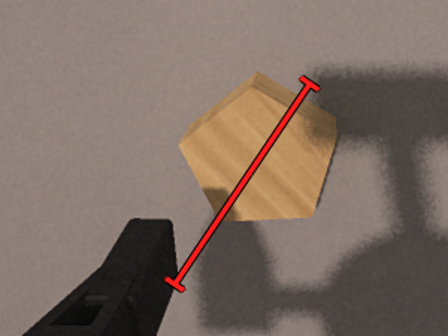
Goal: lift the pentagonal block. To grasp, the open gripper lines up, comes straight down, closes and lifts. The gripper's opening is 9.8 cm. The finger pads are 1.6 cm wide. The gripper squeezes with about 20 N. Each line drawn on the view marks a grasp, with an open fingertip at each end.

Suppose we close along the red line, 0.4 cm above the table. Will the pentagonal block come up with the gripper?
Yes
